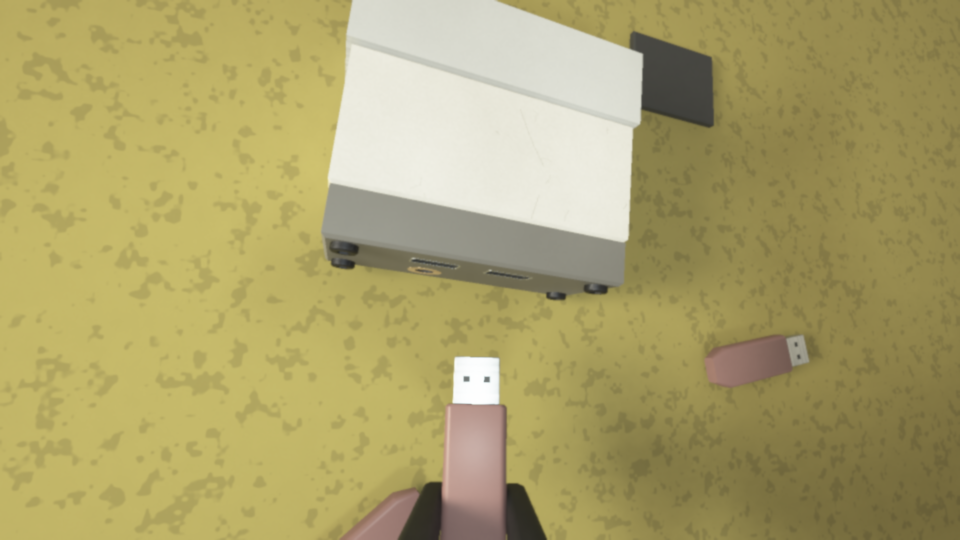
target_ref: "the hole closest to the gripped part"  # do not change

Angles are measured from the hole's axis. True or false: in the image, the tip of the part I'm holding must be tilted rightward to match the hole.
True
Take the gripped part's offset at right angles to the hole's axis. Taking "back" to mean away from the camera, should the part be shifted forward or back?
back
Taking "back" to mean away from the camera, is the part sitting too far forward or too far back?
too far forward
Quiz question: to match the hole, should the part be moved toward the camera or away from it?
Away from it
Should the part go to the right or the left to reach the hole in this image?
The right
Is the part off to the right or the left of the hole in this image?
The left
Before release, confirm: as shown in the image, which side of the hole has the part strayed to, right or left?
Left
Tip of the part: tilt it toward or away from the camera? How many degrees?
Toward, 5°
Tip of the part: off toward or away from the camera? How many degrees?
Away, 5°
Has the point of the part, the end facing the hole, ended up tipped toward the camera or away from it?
Away from it
